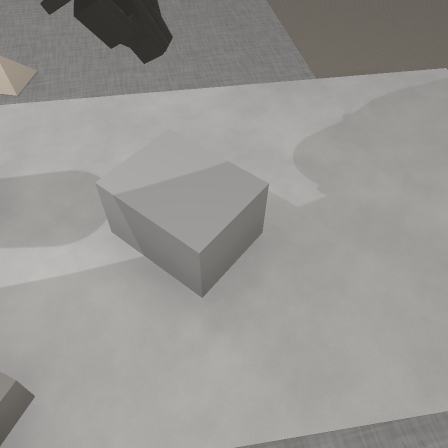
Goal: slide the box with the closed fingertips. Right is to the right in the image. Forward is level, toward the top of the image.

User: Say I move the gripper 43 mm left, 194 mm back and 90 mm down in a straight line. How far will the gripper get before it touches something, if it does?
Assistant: All the way
